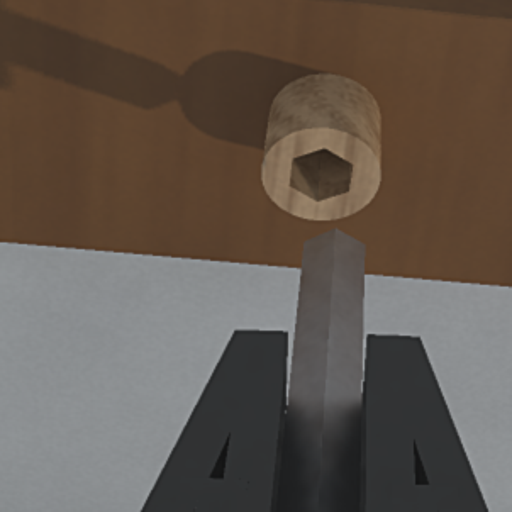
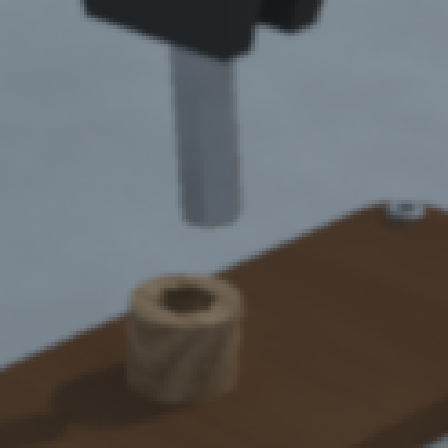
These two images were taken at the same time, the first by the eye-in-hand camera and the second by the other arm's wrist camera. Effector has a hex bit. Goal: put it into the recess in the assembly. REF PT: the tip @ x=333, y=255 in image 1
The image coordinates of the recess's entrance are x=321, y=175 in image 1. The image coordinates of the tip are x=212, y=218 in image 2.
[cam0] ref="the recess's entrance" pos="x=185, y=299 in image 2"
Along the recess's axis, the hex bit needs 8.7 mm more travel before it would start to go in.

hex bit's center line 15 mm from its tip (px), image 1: x=326, y=374
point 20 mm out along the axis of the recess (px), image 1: x=309, y=340
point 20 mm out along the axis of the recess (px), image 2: x=193, y=106
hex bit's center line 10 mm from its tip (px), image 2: x=205, y=116
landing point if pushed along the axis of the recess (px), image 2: x=208, y=299
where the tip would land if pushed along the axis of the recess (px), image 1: x=337, y=189
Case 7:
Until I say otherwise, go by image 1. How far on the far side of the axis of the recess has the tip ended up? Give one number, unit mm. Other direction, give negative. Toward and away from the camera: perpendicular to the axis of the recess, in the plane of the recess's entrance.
1.7
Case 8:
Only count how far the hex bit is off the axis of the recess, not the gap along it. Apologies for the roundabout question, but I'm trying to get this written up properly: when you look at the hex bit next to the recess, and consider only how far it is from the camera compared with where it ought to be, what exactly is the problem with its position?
It's too far from the camera
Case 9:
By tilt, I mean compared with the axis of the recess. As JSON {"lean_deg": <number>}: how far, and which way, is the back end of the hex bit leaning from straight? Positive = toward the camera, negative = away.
{"lean_deg": 8.1}
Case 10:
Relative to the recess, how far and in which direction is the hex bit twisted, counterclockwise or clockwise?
It's twisted 3.8° counterclockwise.
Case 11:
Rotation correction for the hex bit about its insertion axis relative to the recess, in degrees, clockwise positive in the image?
+3.8
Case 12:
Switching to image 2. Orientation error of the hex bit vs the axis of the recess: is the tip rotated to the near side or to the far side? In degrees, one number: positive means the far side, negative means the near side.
-4.9
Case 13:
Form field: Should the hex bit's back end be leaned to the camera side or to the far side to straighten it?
The back end should be leaned 4.9° to the camera side.
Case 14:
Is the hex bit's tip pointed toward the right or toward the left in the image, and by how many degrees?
Toward the right, 6.5°
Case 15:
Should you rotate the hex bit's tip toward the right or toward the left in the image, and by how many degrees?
Toward the left, 6.5°
